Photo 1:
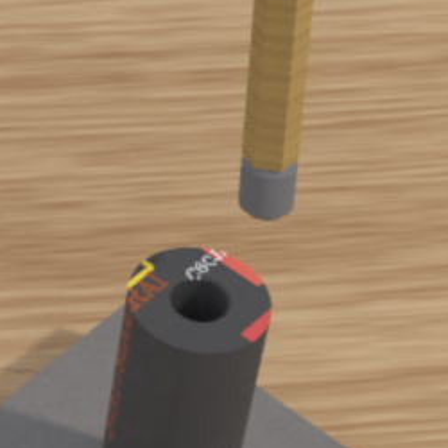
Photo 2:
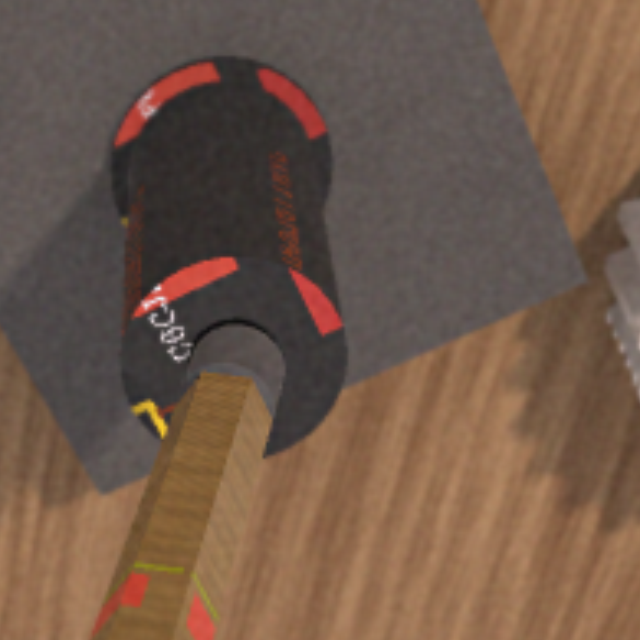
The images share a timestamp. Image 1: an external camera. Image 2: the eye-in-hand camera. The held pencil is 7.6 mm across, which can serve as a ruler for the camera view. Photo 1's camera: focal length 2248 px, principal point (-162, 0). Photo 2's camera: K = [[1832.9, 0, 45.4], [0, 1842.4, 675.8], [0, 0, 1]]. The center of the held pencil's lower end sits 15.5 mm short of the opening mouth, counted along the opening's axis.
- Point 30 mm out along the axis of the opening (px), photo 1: (228, 144)
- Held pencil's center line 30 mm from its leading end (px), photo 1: (281, 21)
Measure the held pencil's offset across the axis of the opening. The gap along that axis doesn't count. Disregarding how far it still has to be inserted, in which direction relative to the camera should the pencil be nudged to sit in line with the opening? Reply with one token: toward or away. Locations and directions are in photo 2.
away
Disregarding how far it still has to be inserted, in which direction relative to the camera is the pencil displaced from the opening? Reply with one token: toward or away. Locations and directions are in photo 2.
toward
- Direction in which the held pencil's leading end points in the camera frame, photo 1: [0.02, 0.87, 0.50]
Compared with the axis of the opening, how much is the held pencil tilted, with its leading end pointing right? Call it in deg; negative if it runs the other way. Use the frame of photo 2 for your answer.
+10
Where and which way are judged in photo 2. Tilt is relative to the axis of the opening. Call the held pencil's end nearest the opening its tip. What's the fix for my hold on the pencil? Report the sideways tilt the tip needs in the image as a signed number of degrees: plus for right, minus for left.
-10°
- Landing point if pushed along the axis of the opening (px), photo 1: (249, 286)
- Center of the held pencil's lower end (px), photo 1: (265, 208)
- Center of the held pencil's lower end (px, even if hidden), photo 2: (239, 363)
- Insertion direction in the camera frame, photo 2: [0.05, -0.59, 0.80]
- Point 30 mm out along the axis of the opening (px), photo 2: (244, 542)
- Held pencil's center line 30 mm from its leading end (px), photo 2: (176, 561)
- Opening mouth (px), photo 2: (233, 363)
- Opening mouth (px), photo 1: (199, 298)
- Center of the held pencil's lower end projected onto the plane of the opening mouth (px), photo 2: (233, 281)
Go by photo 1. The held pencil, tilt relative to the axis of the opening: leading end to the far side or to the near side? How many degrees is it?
Near side, 8 deg
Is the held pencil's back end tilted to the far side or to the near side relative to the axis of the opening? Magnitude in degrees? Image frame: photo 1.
Far side, 8 deg
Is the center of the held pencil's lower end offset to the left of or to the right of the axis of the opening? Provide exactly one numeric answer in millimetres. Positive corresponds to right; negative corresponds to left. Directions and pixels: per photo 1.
+6.4
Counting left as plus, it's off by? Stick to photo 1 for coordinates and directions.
-6.4 mm
